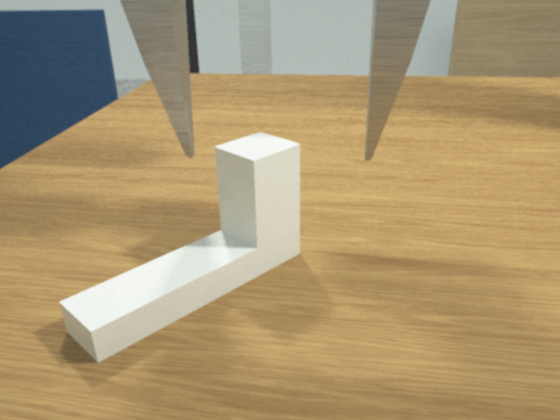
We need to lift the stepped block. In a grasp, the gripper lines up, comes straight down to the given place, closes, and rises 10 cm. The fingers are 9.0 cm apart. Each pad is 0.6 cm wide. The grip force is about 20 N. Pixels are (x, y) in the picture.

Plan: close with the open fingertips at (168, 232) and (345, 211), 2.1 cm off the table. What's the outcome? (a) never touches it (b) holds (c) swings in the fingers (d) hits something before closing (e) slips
b
